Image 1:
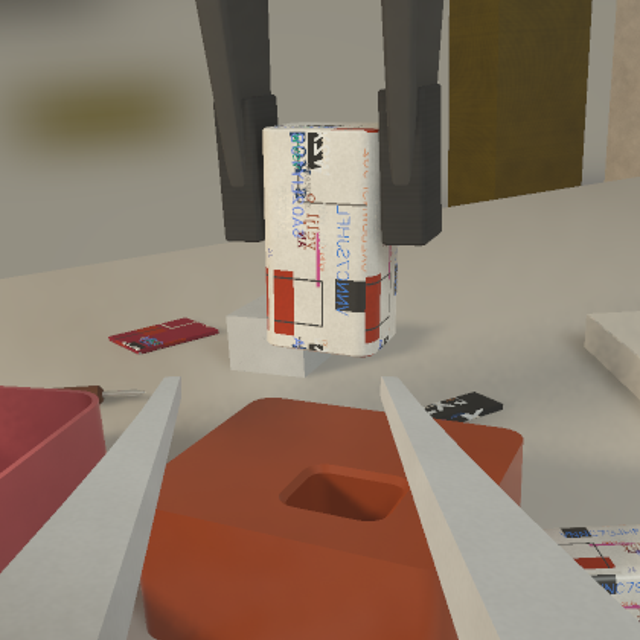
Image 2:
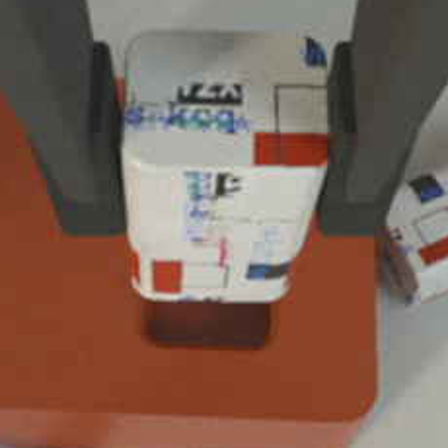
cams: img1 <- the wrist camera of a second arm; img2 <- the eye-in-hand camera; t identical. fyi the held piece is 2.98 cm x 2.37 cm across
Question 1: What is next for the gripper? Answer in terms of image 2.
Swing the held piece's top 3° left, pivoting on its tip. Twist it 2° clockwise, as seen from its top. Move the held piece 1 mm left and 8 mm to the far side. Then slide it straight in.
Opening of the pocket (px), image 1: (344, 490)
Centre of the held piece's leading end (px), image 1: (331, 338)
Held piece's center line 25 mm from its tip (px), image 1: (332, 244)
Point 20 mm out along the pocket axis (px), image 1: (342, 428)
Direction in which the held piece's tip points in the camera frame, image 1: [0.02, 0.94, 0.35]
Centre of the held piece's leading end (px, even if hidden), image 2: (211, 242)
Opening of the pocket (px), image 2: (208, 292)
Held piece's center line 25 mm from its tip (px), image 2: (217, 185)
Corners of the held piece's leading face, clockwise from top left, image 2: (138, 187), (284, 191), (287, 299), (134, 297)
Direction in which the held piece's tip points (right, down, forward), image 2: [-0.05, 0.44, 0.90]
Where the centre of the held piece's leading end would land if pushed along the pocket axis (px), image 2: (213, 323)
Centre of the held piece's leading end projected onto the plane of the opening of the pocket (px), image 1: (338, 503)
